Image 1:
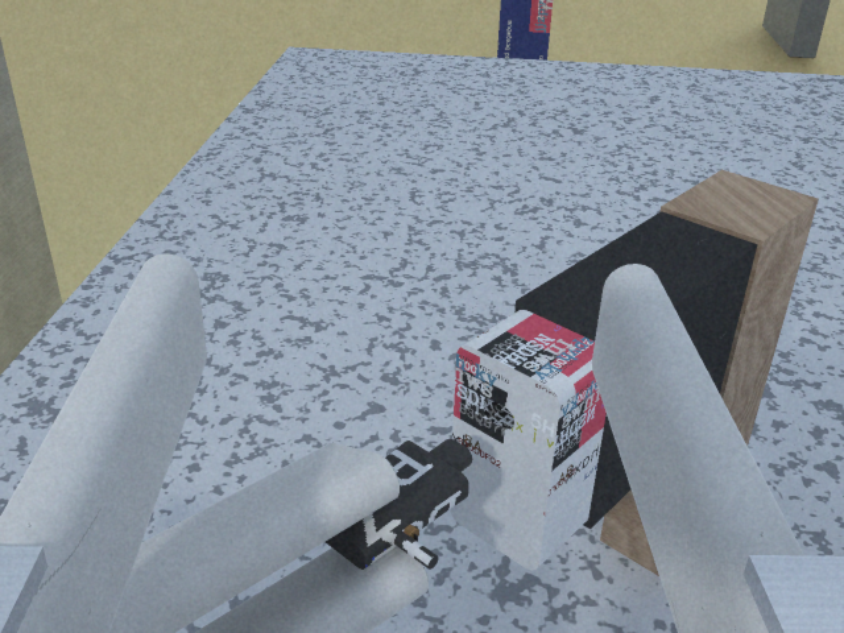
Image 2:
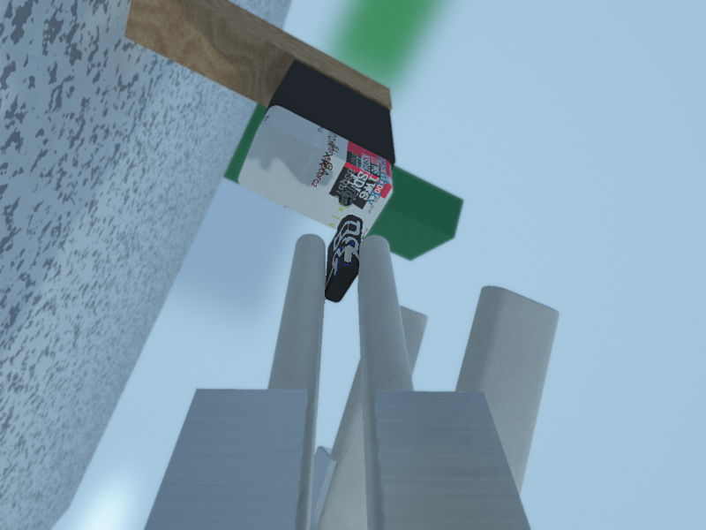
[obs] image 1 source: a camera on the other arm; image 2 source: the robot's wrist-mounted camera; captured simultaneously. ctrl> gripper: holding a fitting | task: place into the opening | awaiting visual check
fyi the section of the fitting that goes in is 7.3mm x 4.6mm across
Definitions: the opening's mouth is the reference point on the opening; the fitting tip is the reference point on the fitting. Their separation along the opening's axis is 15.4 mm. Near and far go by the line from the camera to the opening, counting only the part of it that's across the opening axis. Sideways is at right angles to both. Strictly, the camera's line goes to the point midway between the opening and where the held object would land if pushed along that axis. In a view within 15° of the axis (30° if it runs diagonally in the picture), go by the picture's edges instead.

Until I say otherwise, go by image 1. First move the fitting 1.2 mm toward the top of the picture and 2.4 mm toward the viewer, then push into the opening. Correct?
Not yet. That move goes the wrong way. Shift the fitting 1.2 mm toward the top of the picture and 2.4 mm away from the viewer. Then slide it straight in.
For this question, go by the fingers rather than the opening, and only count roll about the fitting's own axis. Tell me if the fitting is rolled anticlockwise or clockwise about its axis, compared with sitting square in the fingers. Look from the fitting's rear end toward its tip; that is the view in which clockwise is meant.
clockwise
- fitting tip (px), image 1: (459, 451)
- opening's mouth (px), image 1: (497, 415)
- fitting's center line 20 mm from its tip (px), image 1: (388, 503)
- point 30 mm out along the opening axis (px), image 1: (399, 487)
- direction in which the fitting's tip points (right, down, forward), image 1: [0.68, -0.38, 0.63]
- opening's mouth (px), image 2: (347, 196)
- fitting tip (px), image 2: (345, 225)
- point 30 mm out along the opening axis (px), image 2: (343, 241)
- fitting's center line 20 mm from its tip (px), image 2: (343, 258)
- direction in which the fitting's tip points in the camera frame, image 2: [0.03, -0.58, 0.81]
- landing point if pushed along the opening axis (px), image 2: (347, 203)
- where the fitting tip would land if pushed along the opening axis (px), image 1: (506, 416)
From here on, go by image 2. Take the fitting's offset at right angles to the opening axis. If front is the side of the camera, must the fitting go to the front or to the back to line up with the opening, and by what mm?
To the front, 2.7 mm.
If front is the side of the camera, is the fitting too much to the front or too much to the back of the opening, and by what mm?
Too much to the back, 2.7 mm.
